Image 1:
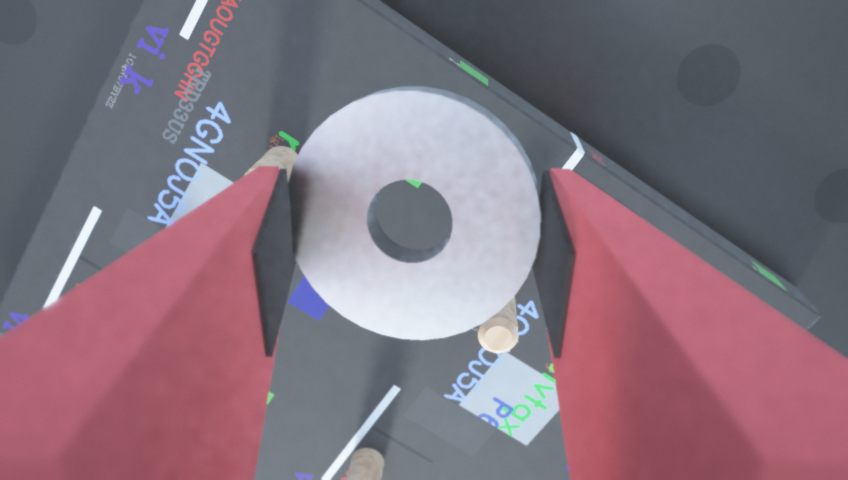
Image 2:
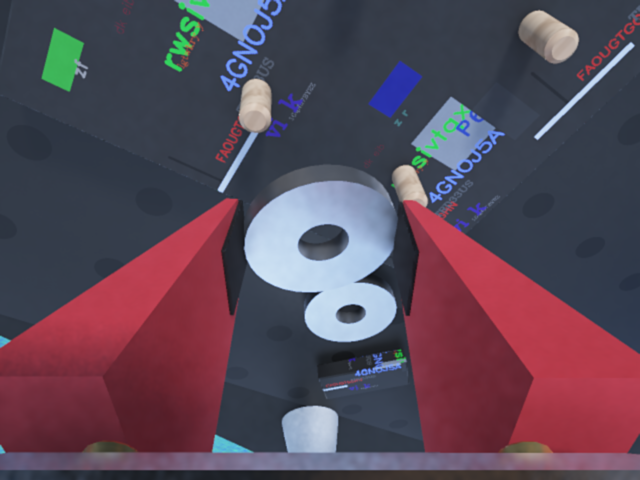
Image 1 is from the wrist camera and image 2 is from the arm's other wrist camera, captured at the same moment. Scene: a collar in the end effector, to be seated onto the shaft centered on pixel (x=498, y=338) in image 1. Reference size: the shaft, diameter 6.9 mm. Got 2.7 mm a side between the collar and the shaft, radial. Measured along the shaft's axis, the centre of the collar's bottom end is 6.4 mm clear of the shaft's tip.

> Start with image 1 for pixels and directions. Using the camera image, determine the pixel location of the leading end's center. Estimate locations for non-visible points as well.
(416, 210)

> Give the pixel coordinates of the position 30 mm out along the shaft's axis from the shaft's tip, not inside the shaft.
(503, 454)

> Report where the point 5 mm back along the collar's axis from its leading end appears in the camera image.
(410, 220)

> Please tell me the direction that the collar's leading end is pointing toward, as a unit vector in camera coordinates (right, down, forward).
[0.16, -0.31, 0.94]

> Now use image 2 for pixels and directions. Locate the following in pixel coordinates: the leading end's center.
(319, 225)

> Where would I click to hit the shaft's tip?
(254, 120)

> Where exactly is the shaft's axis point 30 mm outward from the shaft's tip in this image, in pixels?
(249, 205)

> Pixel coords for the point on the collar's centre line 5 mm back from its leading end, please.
(322, 240)

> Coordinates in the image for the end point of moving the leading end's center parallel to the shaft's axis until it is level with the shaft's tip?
(317, 209)

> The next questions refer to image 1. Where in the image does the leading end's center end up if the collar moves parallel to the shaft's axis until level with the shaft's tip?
(420, 196)

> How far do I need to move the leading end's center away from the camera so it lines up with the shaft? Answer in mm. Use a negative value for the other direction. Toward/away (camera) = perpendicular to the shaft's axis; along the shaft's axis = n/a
+24.4

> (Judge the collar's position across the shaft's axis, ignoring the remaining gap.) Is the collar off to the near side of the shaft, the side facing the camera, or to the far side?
near

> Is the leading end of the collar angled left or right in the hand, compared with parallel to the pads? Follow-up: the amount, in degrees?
9.7° right

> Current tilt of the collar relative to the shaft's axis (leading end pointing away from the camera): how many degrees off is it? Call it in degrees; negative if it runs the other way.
+3.9

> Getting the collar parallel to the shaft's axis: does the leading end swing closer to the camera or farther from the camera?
Closer

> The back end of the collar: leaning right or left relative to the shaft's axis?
Left

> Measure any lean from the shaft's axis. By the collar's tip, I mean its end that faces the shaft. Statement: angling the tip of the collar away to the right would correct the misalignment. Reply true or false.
false

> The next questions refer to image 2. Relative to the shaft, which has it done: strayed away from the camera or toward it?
away

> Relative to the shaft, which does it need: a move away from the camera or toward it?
toward
